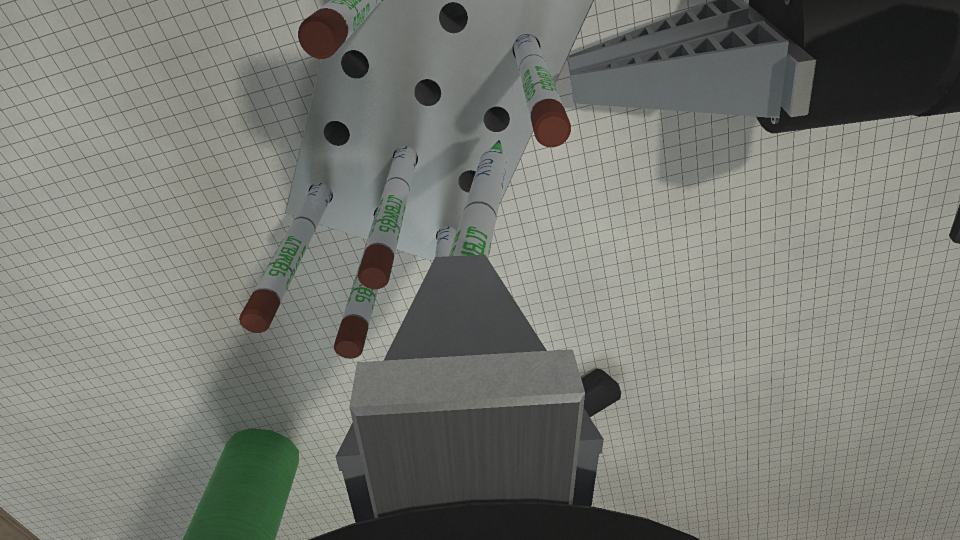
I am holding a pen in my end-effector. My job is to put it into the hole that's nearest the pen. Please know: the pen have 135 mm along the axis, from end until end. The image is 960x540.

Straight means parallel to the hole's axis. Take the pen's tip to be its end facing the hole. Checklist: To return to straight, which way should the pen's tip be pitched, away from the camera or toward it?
The tip should be pitched 3° toward the camera.

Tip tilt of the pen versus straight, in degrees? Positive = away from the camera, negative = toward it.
+3°

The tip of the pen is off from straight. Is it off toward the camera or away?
away

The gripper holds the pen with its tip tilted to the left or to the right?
The tip is tilted to the right.

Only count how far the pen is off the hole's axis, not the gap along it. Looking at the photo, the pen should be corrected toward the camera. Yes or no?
No

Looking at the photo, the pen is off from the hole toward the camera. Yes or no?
Yes
